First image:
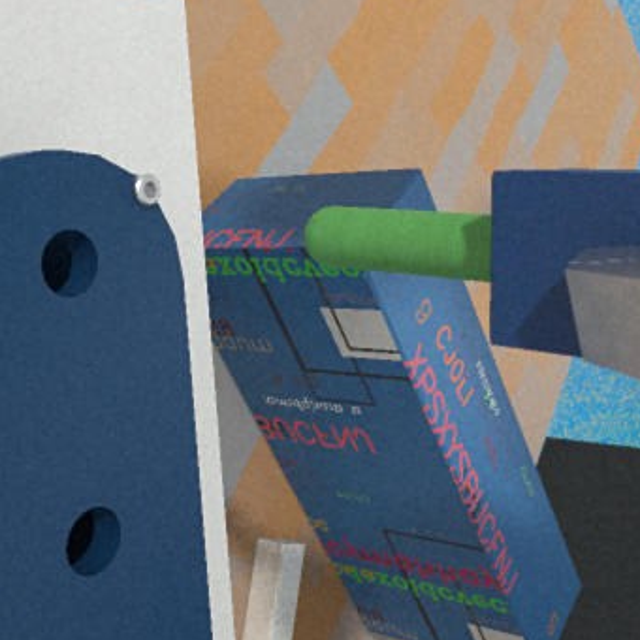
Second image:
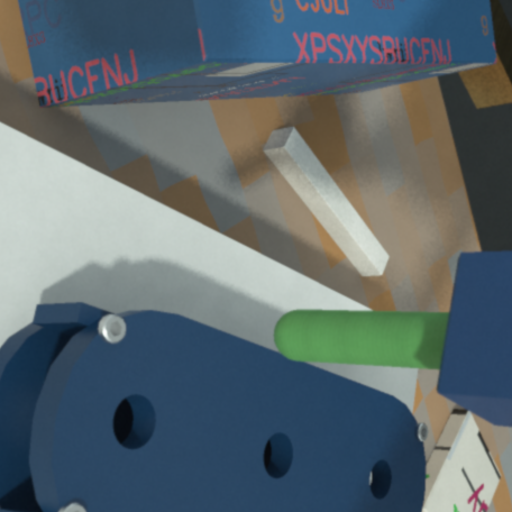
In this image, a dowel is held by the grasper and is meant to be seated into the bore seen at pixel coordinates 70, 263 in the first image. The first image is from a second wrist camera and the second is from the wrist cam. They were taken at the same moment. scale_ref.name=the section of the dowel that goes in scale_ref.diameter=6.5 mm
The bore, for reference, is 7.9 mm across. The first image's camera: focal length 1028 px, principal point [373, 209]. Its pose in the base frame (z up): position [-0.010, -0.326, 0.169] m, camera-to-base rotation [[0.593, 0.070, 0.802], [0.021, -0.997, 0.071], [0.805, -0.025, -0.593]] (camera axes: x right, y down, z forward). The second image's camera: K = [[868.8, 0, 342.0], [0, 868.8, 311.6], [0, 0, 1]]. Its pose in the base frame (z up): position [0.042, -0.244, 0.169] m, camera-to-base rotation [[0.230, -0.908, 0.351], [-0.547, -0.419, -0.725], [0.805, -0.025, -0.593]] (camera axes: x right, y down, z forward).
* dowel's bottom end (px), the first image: [311, 234]
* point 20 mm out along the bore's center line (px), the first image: [192, 264]
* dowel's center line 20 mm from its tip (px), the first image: [466, 246]
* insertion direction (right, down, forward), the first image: [-0.81, 0.03, 0.59]
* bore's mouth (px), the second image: [134, 421]
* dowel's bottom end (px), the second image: [279, 334]
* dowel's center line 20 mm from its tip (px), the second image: [417, 340]
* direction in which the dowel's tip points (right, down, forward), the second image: [-0.84, -0.02, 0.55]
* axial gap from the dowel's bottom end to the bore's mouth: 26.1 mm
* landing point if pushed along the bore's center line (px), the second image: [142, 336]
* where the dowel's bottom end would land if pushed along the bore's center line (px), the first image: [150, 237]
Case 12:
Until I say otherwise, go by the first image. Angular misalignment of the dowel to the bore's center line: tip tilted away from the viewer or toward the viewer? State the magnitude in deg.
1° away
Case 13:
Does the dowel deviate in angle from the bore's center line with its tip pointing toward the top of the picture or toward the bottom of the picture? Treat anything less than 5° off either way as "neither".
neither
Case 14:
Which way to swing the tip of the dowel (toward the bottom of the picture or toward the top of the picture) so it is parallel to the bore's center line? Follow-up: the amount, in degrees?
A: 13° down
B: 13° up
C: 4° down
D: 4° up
C
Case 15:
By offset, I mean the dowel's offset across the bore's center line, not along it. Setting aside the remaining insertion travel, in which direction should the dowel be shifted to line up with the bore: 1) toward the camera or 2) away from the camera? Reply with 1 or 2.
1
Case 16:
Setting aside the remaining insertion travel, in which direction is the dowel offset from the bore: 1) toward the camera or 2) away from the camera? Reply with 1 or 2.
2
